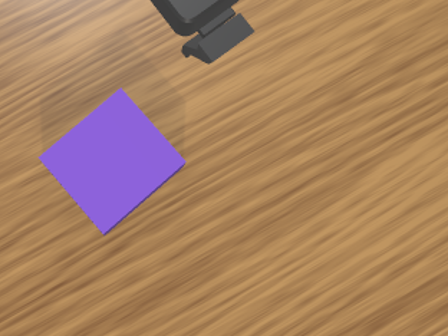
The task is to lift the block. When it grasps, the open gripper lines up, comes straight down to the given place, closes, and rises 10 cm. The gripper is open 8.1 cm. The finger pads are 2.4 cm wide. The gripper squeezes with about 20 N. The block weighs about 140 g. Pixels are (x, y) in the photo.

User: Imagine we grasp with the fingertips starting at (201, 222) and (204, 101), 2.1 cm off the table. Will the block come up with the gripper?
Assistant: No
